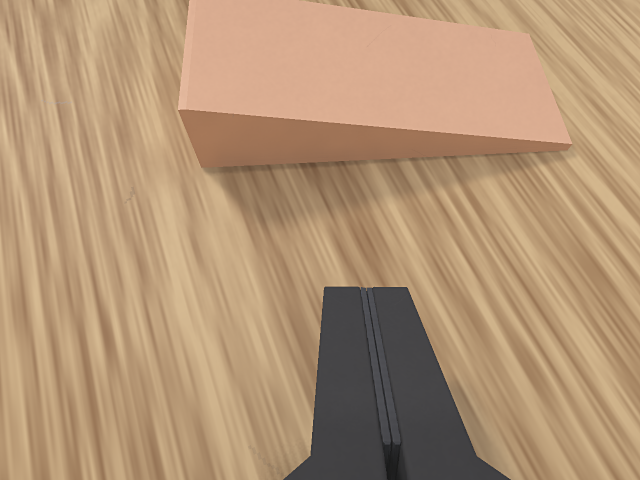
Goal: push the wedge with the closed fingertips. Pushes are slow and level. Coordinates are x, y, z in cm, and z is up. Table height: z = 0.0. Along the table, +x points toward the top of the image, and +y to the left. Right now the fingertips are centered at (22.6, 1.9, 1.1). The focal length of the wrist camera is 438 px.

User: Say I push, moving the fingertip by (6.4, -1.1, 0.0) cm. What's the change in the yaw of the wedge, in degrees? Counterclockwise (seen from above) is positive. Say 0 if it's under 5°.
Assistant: 11
